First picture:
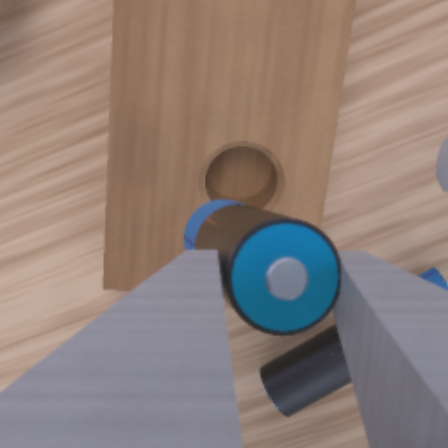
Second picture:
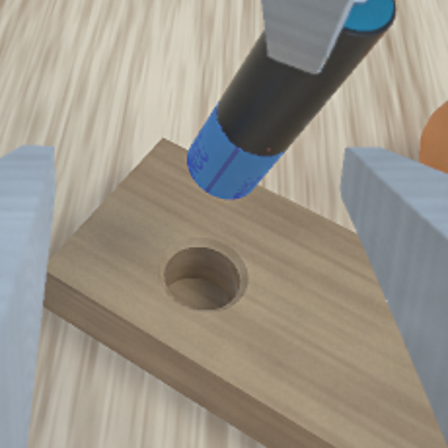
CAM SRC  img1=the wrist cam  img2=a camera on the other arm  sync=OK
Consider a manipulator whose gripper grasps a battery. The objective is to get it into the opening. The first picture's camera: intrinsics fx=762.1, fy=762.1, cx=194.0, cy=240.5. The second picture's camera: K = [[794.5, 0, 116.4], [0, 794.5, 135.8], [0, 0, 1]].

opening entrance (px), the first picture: (241, 183)
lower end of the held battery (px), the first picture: (222, 238)
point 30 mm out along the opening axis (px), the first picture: (252, 236)
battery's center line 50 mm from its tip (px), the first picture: (285, 277)
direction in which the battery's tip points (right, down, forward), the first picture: [-0.11, -0.10, 0.99]
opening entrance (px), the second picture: (202, 273)
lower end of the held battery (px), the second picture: (222, 166)
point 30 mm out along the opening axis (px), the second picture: (222, 175)
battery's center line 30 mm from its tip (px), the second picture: (288, 76)
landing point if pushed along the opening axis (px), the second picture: (205, 252)
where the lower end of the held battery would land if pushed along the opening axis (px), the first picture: (217, 191)

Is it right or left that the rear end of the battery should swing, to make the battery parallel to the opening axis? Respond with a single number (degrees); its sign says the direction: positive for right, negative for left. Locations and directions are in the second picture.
-14.1

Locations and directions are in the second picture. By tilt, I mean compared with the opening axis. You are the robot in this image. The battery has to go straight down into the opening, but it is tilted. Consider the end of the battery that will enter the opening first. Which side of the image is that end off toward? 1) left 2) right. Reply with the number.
1

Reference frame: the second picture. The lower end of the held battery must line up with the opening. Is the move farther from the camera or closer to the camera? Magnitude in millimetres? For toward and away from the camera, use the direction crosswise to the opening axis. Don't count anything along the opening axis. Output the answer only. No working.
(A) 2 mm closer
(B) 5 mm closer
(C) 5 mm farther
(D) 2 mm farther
B

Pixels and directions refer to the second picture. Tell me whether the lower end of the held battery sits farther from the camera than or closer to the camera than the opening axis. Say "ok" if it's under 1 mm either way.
farther

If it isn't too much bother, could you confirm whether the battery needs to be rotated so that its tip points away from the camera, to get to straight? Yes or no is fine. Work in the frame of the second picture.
No

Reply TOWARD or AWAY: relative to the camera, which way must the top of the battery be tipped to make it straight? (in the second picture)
AWAY

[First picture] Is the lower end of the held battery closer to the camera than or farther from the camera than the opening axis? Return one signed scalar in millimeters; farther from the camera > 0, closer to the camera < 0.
1

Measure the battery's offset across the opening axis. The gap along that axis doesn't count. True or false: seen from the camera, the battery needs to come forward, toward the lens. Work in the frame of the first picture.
True
